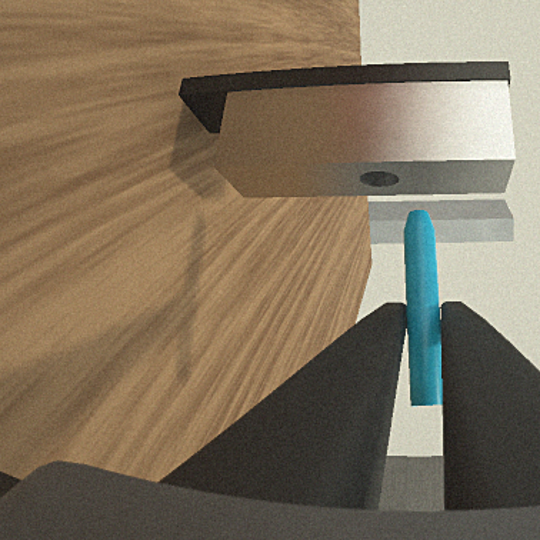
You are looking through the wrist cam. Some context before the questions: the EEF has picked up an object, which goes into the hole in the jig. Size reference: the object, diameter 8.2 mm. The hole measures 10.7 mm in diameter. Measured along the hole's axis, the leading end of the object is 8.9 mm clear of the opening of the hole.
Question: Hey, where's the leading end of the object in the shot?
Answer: (418, 213)
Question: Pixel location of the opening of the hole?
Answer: (379, 179)
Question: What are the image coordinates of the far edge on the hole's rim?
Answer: (379, 186)
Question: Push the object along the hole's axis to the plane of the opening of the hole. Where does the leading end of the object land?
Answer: (418, 182)
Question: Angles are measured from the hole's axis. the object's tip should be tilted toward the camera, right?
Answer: yes
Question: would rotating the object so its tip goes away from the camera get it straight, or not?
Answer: no
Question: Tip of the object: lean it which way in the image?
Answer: Right
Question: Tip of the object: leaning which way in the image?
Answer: Left
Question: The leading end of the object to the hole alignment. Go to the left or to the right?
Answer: left
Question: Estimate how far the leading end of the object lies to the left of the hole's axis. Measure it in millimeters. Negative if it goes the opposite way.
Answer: -10.4
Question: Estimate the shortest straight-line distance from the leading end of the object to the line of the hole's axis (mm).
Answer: 10.6
